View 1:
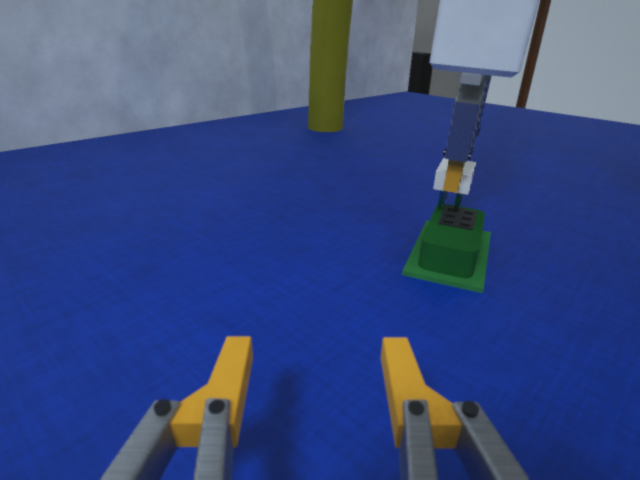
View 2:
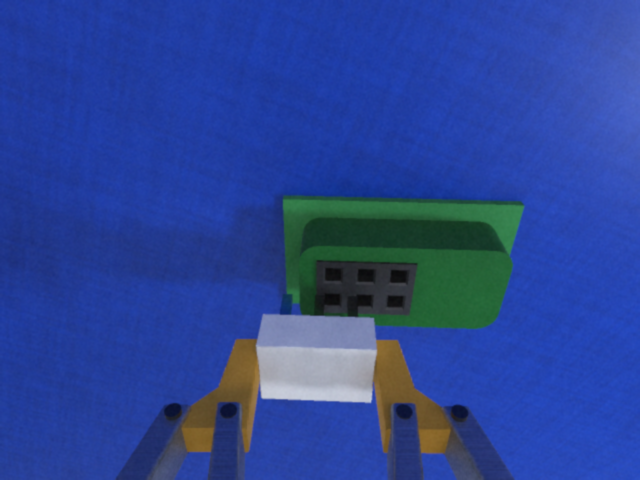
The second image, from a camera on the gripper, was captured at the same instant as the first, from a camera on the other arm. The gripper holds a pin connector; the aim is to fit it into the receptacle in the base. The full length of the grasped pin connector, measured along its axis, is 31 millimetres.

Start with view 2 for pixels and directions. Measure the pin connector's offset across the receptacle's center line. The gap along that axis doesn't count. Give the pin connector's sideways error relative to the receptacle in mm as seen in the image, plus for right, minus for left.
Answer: -16.9 mm

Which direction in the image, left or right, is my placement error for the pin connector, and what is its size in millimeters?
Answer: Left, 16.9 mm

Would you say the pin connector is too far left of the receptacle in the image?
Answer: Yes

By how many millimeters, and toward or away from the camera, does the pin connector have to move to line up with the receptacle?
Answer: 8.2 mm toward the camera.

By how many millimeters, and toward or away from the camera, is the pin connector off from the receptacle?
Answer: 8.2 mm away from the camera.

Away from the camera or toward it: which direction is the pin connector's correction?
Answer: Toward the camera.
